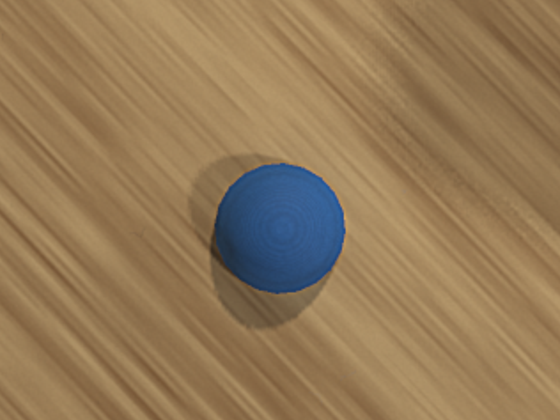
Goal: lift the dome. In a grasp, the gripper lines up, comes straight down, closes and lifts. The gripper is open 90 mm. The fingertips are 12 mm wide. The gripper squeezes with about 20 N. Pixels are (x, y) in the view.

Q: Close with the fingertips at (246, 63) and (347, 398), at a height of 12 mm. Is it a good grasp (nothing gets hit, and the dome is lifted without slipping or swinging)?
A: No
